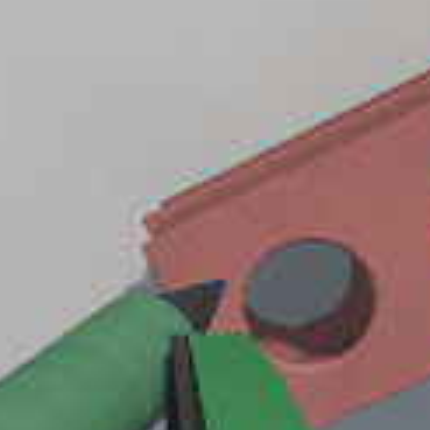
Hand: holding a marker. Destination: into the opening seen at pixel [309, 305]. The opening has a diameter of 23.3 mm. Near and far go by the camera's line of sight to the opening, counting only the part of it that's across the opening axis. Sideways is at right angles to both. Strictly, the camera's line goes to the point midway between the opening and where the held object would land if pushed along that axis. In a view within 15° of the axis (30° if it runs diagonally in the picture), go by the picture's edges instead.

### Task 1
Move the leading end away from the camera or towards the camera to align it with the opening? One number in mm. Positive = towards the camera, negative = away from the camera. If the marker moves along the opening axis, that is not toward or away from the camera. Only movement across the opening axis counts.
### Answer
-14.1
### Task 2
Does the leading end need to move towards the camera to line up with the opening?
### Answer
No
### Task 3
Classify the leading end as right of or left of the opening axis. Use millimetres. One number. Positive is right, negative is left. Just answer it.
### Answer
-12.6
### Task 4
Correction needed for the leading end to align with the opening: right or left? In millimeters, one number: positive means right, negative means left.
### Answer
12.6
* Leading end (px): [222, 283]
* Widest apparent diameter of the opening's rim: 132 px
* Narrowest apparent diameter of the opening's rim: 123 px
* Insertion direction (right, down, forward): [0.10, -0.25, 0.96]
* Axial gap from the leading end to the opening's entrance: 18.9 mm
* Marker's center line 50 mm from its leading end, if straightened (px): [244, 383]
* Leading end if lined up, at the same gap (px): [323, 336]
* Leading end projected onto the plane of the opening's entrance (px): [216, 256]
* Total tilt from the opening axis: 19.5°
